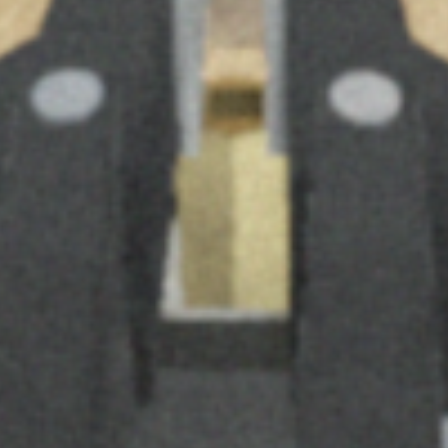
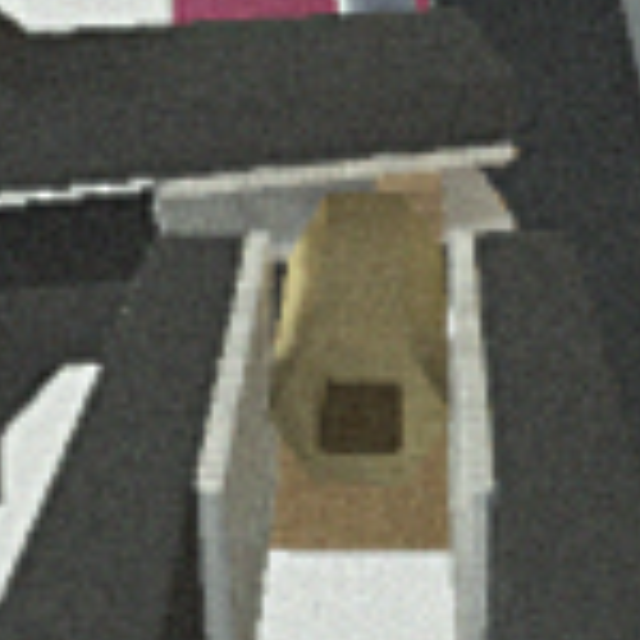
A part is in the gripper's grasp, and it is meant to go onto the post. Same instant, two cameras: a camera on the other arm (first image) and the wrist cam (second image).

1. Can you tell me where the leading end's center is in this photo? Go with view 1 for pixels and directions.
(234, 103)
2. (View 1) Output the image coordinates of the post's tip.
(238, 34)
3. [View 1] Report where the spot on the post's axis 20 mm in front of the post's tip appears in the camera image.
(241, 183)
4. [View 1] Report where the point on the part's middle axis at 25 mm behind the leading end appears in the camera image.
(236, 298)
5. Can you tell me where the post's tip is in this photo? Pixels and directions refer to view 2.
(412, 219)
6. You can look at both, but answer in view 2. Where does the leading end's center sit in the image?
(367, 252)
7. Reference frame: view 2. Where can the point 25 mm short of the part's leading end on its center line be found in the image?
(360, 386)
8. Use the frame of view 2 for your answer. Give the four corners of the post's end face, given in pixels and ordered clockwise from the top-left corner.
(379, 191), (444, 189), (444, 247), (380, 250)
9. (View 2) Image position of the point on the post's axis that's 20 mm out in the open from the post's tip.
(428, 314)
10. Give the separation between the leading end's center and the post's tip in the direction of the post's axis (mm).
6.0 mm
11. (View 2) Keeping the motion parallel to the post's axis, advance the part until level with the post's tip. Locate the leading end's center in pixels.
(364, 226)
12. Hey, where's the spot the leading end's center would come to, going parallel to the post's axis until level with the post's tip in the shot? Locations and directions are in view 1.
(233, 55)
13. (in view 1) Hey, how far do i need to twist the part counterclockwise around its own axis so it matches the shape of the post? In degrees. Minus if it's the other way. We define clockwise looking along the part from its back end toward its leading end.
0.3
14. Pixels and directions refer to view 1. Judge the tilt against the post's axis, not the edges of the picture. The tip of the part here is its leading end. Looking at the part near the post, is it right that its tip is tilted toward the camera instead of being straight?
No
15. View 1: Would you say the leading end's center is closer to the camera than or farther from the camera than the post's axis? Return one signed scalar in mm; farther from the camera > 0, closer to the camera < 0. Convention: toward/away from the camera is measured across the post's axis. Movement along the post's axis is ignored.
-4.7
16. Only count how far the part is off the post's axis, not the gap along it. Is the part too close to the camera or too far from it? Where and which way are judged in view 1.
Too close
